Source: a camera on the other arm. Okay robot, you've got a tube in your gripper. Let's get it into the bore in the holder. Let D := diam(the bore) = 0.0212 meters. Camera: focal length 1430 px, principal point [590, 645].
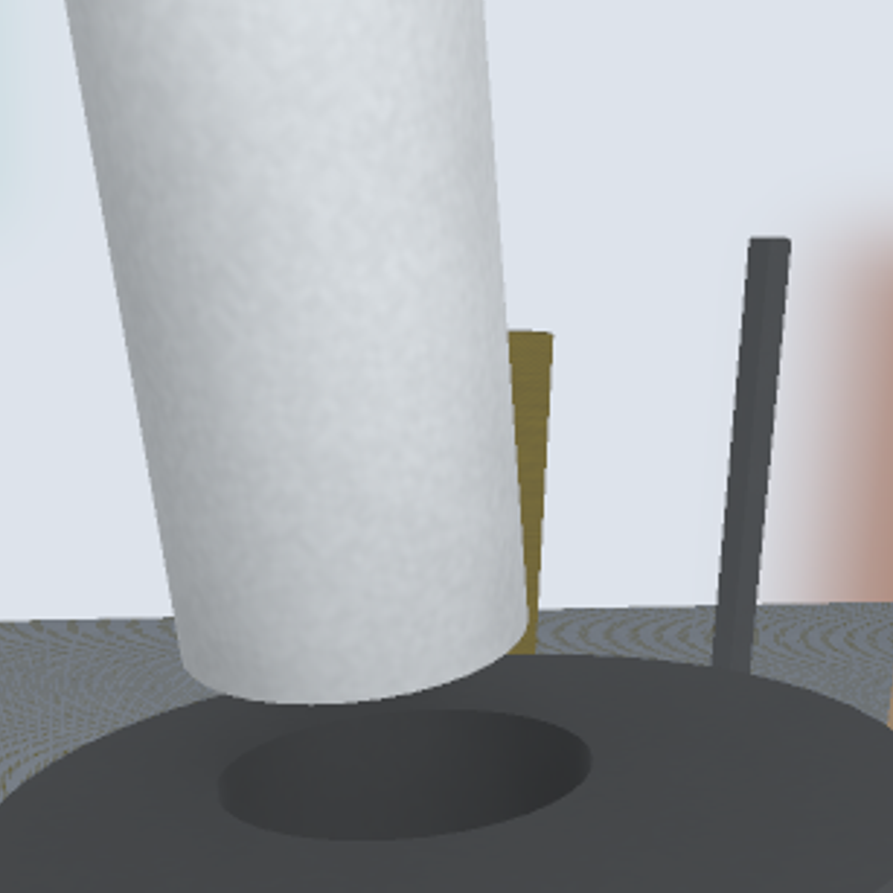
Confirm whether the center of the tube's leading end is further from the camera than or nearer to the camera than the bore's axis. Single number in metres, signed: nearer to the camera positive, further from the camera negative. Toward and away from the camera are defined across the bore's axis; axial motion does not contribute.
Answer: -0.007
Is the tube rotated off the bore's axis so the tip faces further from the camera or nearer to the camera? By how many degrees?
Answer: 8° further
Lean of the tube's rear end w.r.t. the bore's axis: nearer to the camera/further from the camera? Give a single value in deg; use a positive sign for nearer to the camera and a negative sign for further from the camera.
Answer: 8
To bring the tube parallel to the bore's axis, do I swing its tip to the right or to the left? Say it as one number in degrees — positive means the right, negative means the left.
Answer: -2
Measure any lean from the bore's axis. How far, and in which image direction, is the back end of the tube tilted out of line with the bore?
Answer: 2° to the left
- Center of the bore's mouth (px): [406, 767]
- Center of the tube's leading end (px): [356, 630]
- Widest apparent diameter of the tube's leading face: 347 px
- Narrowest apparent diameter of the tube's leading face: 128 px
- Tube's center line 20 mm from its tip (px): [315, 291]
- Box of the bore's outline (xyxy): [215, 709, 592, 840]
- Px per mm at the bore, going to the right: 17.8
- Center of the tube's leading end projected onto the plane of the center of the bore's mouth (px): [365, 732]
